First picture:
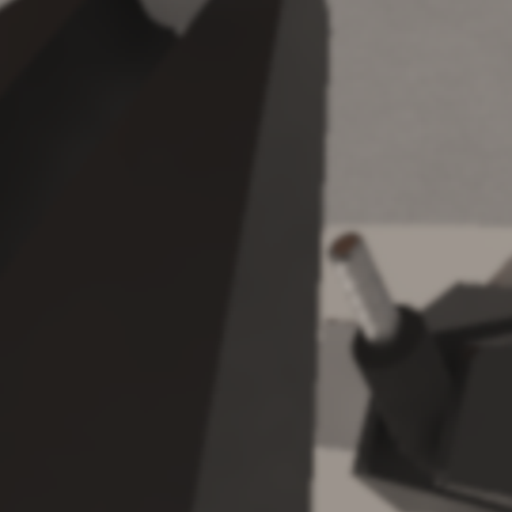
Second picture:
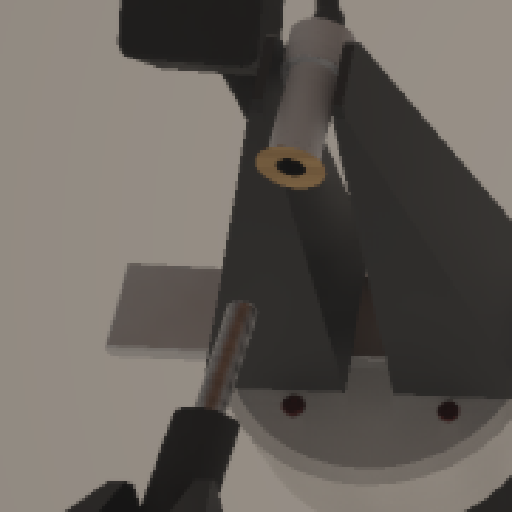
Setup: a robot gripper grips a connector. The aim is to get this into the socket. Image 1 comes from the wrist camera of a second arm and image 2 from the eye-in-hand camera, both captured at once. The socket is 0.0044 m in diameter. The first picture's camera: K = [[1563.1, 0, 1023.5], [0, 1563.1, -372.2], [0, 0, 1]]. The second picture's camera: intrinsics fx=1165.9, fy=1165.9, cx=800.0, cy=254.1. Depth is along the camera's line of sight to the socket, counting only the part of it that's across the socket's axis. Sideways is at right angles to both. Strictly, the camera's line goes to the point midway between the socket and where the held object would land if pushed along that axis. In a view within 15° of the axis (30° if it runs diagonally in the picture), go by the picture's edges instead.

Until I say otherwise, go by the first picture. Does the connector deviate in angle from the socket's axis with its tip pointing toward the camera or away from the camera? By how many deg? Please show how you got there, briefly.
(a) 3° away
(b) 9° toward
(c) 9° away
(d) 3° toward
Tip at (344, 244)
30 mm back along its center line: (414, 392)
If it were straight, that would be at (402, 386)
The difference has a component of 11.4 px toward the camera
At about 7.03 px/mm, that's 11.4 / 7.03 = 1.6 mm
Its back end leans asin(1.6 / 30) = 3° that way, so its tip points away from the camera
Answer: a
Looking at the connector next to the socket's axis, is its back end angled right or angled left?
right
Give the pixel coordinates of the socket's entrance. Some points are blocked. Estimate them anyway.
(263, 111)
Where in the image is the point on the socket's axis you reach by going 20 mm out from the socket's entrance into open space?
(313, 229)
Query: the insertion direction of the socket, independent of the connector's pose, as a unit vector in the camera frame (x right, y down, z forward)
[0.02, -0.81, -0.58]
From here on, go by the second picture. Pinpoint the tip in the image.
(244, 305)
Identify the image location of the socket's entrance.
(291, 167)
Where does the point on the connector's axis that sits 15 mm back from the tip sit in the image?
(213, 400)
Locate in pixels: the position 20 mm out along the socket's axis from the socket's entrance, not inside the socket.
(263, 272)
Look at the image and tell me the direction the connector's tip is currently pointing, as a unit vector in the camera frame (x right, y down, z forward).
[0.02, -0.83, 0.55]
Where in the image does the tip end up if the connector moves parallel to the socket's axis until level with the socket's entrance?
(284, 154)
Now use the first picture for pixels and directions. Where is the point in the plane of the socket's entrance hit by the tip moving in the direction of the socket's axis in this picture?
(279, 84)
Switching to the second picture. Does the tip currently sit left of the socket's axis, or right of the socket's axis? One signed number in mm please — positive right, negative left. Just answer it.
-1.4
